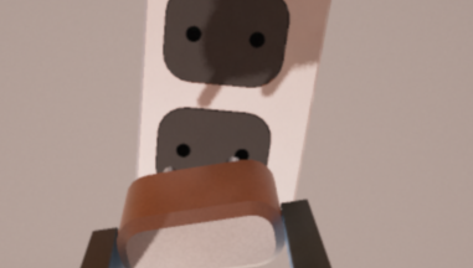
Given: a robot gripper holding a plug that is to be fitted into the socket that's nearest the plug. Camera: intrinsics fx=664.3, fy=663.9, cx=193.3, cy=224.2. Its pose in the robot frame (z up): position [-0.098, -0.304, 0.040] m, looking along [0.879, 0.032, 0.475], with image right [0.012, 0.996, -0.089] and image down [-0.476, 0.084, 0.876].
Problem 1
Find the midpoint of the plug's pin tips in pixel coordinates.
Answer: [201, 168]
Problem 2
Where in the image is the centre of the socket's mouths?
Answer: [212, 153]
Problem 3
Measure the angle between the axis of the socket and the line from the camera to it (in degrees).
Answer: 22
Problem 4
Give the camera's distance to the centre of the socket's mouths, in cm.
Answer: 21.6 cm
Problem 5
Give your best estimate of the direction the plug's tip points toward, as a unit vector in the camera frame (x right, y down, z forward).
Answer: [0.02, -0.52, 0.86]
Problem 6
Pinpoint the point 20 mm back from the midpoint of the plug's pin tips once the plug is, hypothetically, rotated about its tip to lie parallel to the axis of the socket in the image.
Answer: [201, 197]
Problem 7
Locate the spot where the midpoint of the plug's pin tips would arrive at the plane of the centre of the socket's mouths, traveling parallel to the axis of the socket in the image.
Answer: [201, 146]
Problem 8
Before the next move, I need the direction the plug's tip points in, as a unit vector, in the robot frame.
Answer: [1.00, 0.00, -0.05]
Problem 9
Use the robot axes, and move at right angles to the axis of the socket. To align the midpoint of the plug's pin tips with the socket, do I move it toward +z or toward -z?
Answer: +z
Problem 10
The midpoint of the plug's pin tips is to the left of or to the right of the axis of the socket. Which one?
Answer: Left
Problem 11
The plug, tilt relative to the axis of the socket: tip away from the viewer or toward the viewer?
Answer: Toward
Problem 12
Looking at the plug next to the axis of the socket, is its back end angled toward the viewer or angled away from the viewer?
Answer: Away
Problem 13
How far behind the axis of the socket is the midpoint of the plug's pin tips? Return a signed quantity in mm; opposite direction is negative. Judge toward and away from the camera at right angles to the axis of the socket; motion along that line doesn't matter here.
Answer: -2
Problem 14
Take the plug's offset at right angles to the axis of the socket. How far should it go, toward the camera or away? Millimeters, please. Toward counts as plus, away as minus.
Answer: -2 mm
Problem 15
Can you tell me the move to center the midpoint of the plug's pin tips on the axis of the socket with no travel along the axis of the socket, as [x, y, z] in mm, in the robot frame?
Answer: [0.0, 3.8, 1.8]
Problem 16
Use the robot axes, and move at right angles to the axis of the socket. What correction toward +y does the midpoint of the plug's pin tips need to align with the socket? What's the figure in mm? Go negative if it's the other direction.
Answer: 4
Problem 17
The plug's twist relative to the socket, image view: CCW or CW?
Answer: CCW
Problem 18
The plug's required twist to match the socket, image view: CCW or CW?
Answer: CW
